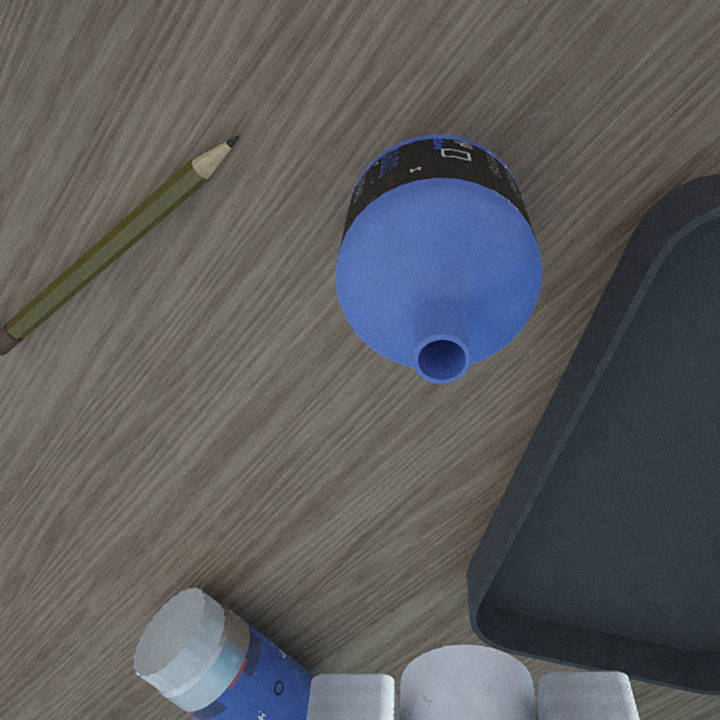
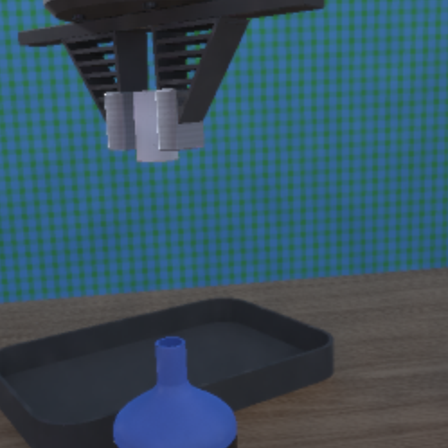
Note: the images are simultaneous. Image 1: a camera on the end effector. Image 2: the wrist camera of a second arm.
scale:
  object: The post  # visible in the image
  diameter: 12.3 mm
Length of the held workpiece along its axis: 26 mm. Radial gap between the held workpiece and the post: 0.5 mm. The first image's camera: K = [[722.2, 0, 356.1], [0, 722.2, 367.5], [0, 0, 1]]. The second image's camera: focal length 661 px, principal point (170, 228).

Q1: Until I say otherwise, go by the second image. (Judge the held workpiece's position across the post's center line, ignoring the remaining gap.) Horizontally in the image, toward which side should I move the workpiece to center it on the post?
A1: The right.
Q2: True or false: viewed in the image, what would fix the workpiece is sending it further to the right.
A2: True
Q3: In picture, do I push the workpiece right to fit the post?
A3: Yes
